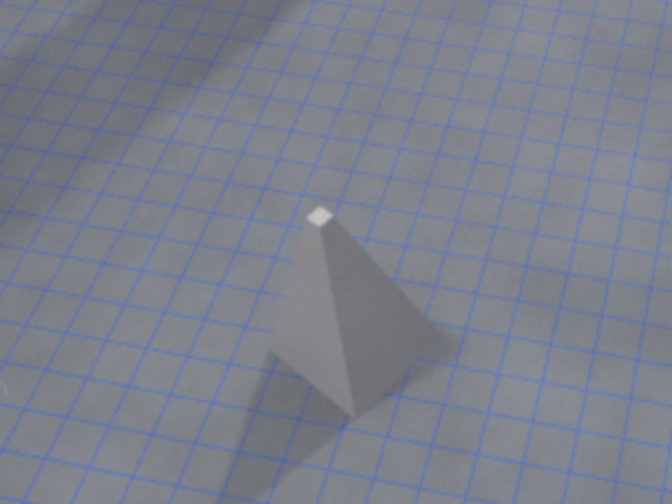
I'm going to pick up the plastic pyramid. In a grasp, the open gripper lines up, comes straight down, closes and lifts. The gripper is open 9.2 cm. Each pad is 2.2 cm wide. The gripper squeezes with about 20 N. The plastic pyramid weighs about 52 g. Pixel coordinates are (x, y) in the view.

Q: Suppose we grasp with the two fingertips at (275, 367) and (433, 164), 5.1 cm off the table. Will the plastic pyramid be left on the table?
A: No.
